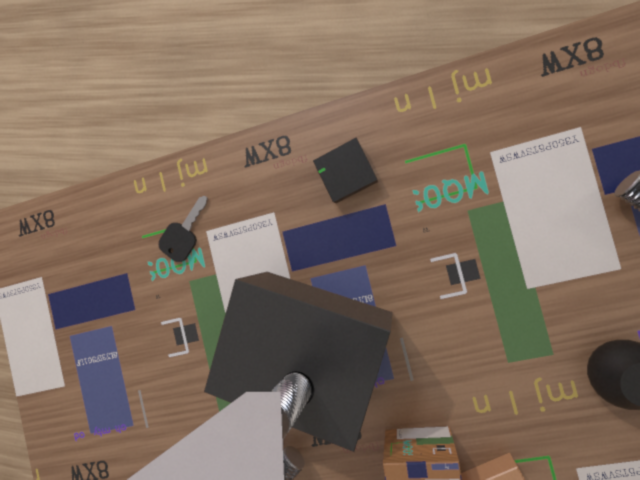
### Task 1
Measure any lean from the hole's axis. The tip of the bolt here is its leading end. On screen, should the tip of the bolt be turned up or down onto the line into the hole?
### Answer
up

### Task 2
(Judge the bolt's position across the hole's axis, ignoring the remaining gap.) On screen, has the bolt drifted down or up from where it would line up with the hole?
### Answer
Up
